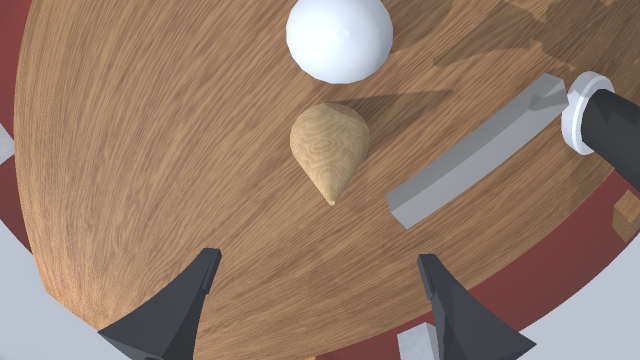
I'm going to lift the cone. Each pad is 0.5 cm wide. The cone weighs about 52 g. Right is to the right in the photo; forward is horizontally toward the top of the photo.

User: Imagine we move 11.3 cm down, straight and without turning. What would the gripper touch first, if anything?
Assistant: The cone
